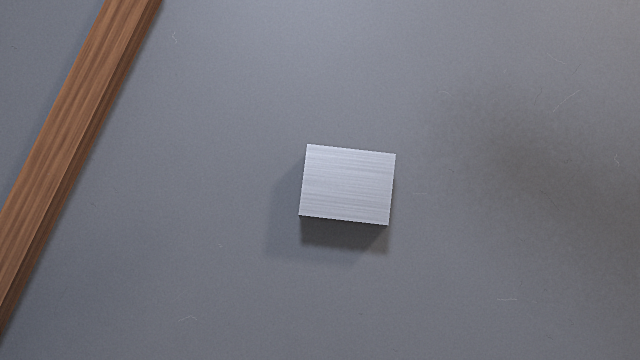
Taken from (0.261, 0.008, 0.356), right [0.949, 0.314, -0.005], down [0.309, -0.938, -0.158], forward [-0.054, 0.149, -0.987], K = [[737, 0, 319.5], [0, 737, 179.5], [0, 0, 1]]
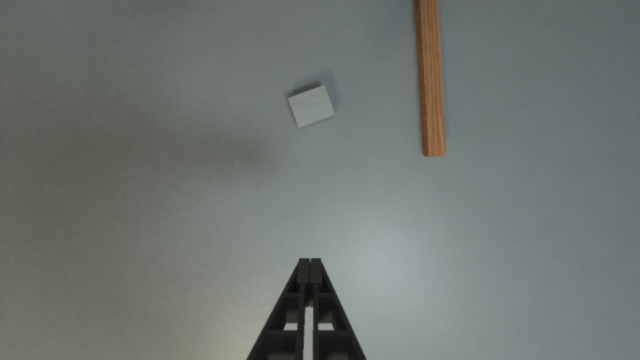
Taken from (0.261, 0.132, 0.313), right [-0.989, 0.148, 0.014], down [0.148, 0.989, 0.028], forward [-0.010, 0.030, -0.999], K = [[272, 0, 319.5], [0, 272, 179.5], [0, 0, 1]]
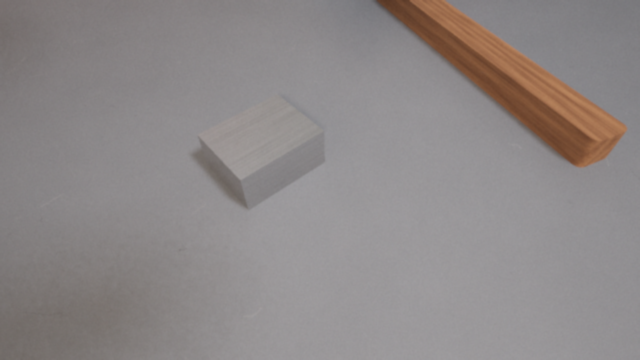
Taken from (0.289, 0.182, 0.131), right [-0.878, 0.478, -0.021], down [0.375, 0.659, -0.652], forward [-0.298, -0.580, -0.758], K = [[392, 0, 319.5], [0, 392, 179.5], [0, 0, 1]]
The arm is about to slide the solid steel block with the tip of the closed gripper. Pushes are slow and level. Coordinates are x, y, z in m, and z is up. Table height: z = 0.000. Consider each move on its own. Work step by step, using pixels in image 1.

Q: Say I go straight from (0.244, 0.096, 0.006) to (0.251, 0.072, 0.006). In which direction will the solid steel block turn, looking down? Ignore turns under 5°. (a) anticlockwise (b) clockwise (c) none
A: Center of mass: (346, 187)
Path: (346, 115) to (346, 165)
The line of the push goes through the center of mass.
That leaves almost no lever to turn it.
Answer: c

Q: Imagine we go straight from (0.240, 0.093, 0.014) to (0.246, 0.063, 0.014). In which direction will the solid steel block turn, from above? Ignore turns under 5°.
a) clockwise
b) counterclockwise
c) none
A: Center of mass: (346, 187)
Path: (338, 113) to (331, 175)
Looking along the push, its line passes 0.008 m right of the center of mass.
Pushing on the right turns it counterclockwise.
Answer: b

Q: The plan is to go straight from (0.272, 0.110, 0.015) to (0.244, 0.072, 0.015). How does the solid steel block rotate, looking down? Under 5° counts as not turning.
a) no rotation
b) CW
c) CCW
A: Center of mass: (346, 187)
Path: (413, 101) to (332, 157)
Looking along the push, its line passes 0.015 m right of the center of mass.
Pushing on the right turns it counterclockwise.
Answer: c

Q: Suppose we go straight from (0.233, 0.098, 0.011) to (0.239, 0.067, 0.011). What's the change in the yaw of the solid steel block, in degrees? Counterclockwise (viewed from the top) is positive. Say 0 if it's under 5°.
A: Center of mass: (346, 187)
Path: (326, 100) to (319, 166)
Looking along the push, its line passes 0.014 m right of the center of mass.
Pushing on the right turns it counterclockwise.
Answer: 27

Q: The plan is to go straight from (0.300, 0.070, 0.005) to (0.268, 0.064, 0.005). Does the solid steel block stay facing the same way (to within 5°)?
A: Center of mass: (346, 187)
Path: (441, 199) to (374, 191)
The line of the push goes through the center of mass.
That leaves almost no lever to turn it.
Answer: Yes
